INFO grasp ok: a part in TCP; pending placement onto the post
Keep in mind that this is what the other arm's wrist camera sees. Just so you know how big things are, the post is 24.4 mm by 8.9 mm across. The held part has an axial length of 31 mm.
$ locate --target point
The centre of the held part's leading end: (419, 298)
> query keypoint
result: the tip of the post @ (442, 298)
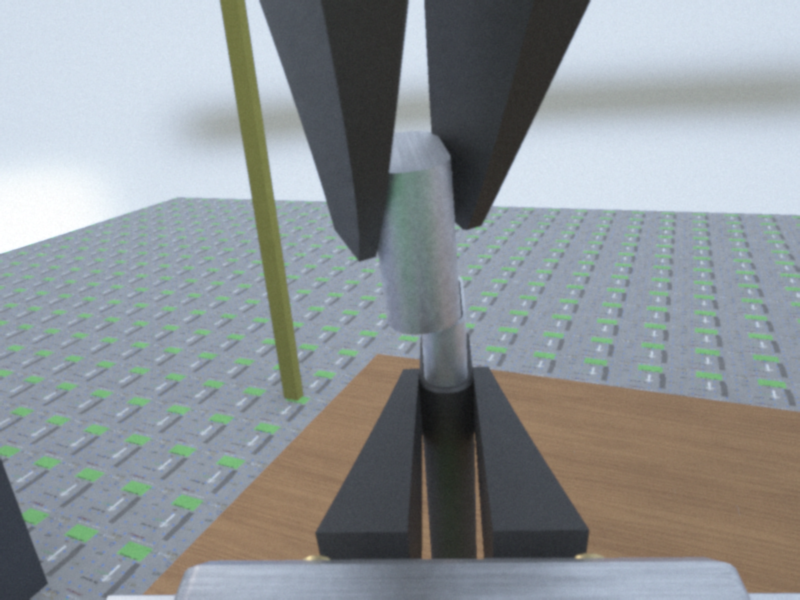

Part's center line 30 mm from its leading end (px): (404, 155)
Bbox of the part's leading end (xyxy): [382, 267, 460, 335]
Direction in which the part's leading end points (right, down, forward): [0.11, 0.88, 0.46]
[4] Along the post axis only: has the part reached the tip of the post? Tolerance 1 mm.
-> Yes
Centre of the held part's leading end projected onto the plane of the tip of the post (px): (419, 299)
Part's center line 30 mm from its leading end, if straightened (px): (410, 154)
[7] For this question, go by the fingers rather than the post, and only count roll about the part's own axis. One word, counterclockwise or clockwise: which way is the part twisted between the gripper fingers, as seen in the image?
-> clockwise
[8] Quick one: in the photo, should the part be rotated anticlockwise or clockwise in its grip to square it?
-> It should be rotated anticlockwise in its grip.
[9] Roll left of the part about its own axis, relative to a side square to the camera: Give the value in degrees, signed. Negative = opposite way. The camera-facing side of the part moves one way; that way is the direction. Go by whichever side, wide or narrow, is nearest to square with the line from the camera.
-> -3
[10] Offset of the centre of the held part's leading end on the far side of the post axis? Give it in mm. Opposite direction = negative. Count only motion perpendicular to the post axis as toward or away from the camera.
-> -0.3
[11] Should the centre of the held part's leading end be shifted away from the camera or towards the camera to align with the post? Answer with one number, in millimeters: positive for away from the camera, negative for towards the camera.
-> 0.3
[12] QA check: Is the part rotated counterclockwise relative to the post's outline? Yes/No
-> Yes
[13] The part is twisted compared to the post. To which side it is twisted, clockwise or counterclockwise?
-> Counterclockwise
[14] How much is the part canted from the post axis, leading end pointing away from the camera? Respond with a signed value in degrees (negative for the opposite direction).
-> 1
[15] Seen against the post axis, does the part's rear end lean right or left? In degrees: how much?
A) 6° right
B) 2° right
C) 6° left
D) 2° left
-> D
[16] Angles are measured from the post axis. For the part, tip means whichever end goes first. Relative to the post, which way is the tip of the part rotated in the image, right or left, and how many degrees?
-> Right, 2 degrees
